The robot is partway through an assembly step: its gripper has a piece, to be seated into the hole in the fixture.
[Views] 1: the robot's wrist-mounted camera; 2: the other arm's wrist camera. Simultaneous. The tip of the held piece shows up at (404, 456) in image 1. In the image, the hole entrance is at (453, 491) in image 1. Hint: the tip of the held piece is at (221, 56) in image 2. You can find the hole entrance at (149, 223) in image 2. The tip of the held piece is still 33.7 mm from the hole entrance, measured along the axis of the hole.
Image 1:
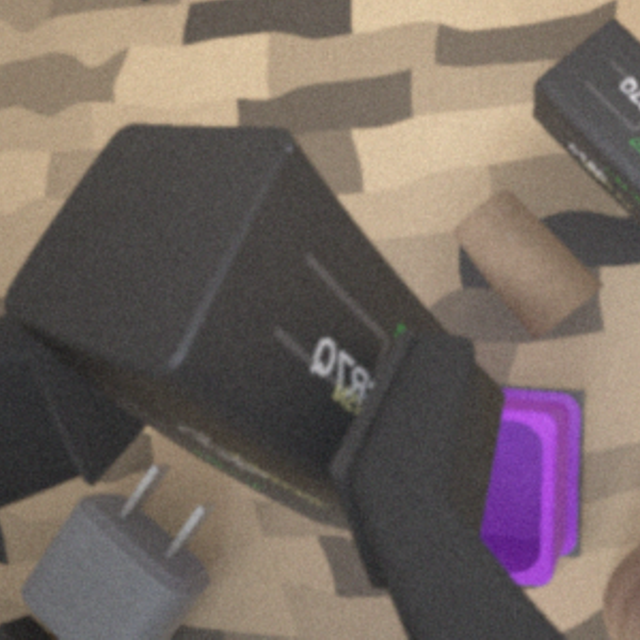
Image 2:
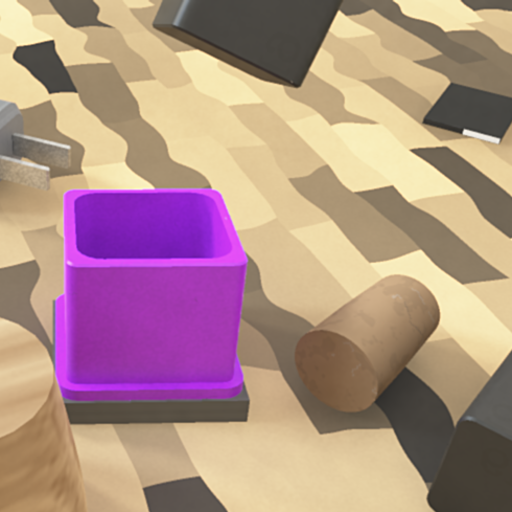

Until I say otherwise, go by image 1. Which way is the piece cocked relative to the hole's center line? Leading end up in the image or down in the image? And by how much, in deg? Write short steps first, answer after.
Leading end at (404, 456)
50 mm back along its center line: (146, 236)
If it were straight, that would be at (195, 520)
The difference has a component of 250.9 px up in the image
At about 12.16 px/mm, that's 250.9 / 12.16 = 20.6 mm
Its rear end leans asin(20.6 / 50) = 24° that way, so its leading end points down in the image
=> down, 24 deg
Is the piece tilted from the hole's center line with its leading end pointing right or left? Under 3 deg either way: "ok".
right
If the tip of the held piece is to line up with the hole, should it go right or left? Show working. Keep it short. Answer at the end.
Leading end at (404, 456), hole at (453, 491)
Gap along the axis ≈ 33.7 mm
Pushed straight in, it lands at (461, 433)
Its miss has a component of 6.0 px right
Scale that way ≈ 5.76 px/mm
Offset = 6.0 / 5.76 = 1.0 mm
=> left
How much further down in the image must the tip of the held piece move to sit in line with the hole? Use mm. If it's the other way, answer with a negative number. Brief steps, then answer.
Leading end at (404, 456), hole at (453, 491)
Gap along the axis ≈ 33.7 mm
Pushed straight in, it lands at (461, 433)
Its miss has a component of 58.9 px up in the image
Scale that way ≈ 5.16 px/mm
Offset = 58.9 / 5.16 = 11.4 mm
=> 11.4
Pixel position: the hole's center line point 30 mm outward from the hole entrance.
(402, 526)
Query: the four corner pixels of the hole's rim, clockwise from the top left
(375, 401), (544, 423), (539, 576), (367, 549)
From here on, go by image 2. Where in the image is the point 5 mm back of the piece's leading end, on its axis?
(234, 29)
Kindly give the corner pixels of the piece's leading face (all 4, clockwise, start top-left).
(151, 27), (174, 27), (300, 89), (261, 80)
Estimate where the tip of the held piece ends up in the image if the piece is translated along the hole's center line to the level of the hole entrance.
(206, 224)
